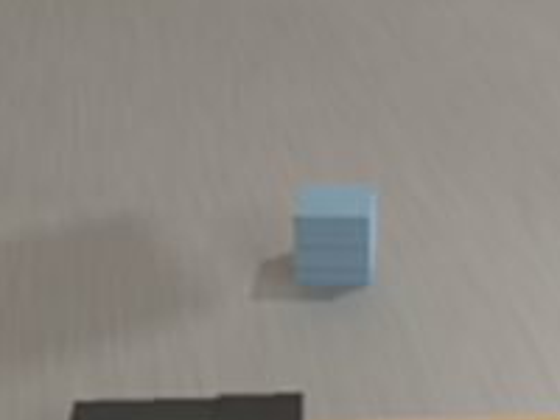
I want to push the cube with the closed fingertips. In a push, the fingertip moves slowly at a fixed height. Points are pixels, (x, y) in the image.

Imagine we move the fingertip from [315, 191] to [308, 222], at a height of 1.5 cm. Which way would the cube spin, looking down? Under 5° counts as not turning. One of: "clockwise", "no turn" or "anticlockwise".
anticlockwise

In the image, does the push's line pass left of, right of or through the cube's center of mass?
Left of it

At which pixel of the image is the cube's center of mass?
[335, 233]
